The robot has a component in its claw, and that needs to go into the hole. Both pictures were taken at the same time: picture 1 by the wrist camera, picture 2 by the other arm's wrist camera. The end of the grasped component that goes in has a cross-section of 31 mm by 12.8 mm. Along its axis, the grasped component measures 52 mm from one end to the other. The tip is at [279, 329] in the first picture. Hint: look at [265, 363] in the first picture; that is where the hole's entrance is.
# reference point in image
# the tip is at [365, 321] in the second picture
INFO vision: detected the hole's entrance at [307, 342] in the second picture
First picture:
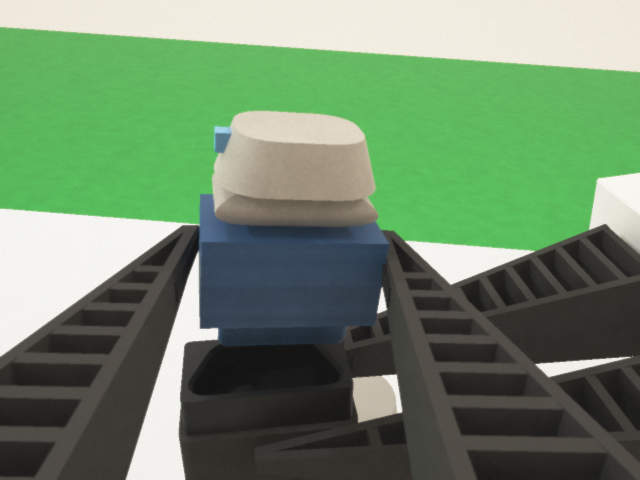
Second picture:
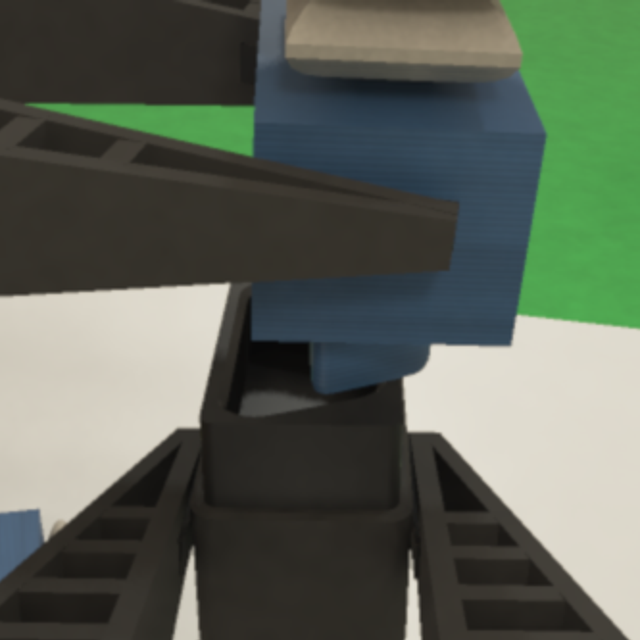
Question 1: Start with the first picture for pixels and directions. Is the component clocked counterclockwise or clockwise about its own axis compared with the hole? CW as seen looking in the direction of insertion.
counterclockwise
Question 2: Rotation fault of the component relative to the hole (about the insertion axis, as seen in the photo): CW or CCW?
CCW
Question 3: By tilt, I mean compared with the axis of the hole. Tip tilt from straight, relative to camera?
3° toward the camera.
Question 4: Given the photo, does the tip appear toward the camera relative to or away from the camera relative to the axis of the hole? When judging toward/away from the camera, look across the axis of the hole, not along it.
away
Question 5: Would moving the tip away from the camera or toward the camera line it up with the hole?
toward
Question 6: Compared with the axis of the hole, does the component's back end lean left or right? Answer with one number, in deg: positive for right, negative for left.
+6
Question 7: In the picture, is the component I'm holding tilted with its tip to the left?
Yes
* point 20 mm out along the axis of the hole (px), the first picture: [262, 295]
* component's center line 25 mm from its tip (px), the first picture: [288, 240]
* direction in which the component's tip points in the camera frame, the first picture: [-0.11, 0.89, 0.44]
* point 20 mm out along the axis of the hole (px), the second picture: [306, 176]
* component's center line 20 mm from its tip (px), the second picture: [378, 154]
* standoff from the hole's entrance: 0.5 cm
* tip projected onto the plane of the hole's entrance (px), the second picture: [364, 358]
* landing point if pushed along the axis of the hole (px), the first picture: [280, 344]
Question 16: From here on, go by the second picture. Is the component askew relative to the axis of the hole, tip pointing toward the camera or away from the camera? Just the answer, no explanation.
away
